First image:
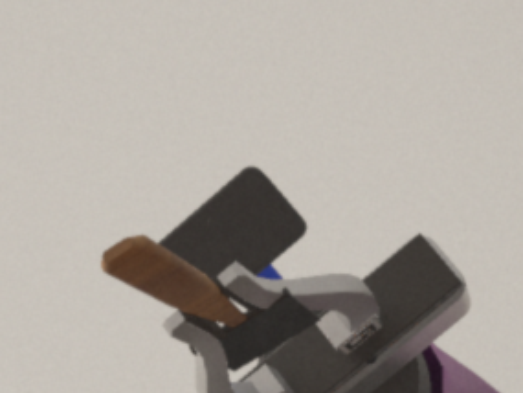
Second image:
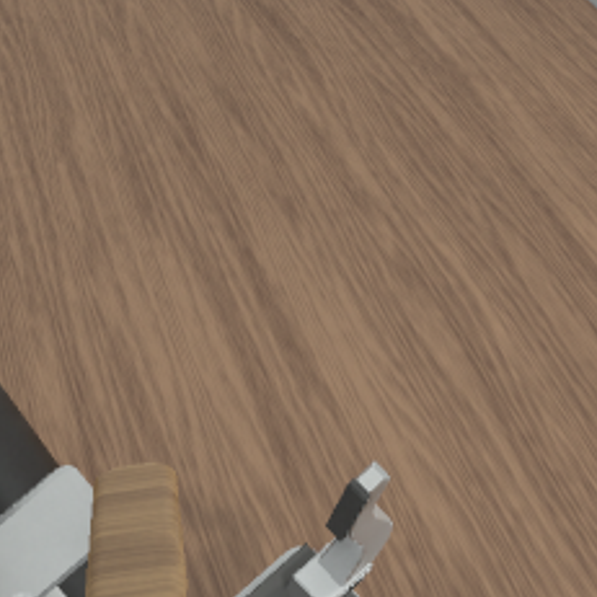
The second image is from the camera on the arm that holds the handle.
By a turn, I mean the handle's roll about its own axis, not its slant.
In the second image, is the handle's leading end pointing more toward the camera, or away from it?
away
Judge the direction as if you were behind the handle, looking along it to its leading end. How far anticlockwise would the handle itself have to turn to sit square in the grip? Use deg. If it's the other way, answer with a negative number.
-8
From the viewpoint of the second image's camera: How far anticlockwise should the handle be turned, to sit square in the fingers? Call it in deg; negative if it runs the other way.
-8
